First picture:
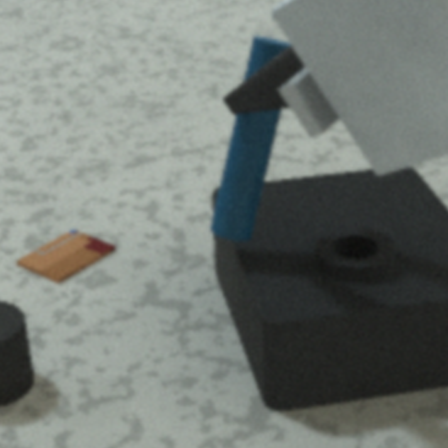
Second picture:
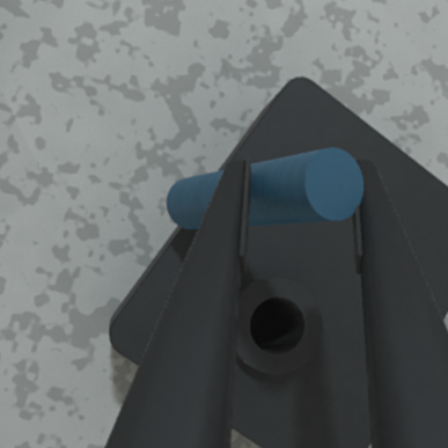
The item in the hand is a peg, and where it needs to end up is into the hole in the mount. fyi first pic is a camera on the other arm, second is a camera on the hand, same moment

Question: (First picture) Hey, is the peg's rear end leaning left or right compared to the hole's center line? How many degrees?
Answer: 13° right
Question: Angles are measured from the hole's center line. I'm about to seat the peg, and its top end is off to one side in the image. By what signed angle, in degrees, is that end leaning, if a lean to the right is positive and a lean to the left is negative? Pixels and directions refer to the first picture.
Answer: 13°
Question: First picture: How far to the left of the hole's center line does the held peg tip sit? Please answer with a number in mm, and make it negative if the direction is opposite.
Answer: 40.4
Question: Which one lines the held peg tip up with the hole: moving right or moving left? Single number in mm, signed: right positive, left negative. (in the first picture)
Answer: 40.4
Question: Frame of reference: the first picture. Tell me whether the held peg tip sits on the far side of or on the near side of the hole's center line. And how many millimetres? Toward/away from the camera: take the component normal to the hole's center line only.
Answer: 2.7 mm to the far side
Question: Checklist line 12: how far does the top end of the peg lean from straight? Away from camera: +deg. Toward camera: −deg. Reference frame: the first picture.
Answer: 13°
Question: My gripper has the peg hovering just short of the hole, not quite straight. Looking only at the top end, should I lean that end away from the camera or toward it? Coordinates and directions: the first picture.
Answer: Toward the camera.
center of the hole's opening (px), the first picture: (355, 246)
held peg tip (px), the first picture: (230, 233)
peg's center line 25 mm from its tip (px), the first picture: (247, 160)
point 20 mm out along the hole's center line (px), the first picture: (357, 191)
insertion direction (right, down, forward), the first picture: [0.03, 0.85, 0.52]
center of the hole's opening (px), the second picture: (277, 325)
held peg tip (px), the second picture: (190, 203)
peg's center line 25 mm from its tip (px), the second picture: (236, 197)
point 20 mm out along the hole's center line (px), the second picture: (296, 331)
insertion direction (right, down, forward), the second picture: [-0.27, 0.11, 0.96]
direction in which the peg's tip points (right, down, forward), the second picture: [-0.56, 0.06, 0.82]
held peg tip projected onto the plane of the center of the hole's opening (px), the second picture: (189, 204)
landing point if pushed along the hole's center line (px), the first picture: (230, 242)
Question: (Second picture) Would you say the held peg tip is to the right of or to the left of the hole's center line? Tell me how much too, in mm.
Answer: 24.4 mm left
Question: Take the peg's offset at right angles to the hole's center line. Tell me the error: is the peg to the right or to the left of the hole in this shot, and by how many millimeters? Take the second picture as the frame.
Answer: To the left, 24.4 millimeters
